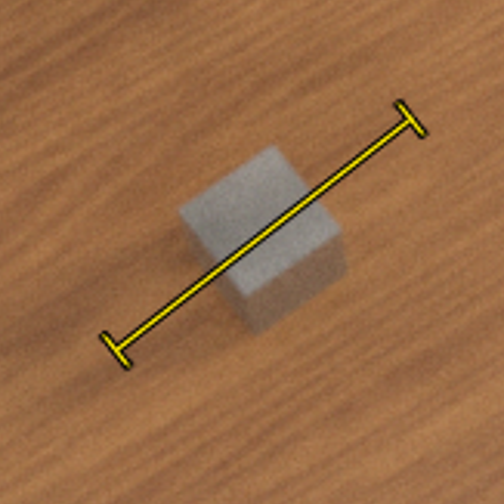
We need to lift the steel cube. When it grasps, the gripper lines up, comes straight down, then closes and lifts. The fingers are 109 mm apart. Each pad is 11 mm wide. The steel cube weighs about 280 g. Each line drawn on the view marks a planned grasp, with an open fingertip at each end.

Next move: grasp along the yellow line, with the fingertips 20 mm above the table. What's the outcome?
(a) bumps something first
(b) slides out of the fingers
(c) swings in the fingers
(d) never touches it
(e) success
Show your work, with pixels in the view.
Open fingertips: [116, 350] and [410, 119]
Way in: clear.
The fingers overlap it by 13 mm from their tips.
Width at the pads: 33 mm
Once gripped, the pads press on it head-on.
Weight: about 280 g
Center of mass: [264, 242], 1 mm horizontally from the middle of where it's gripped
The pads can hold that.
Answer: e
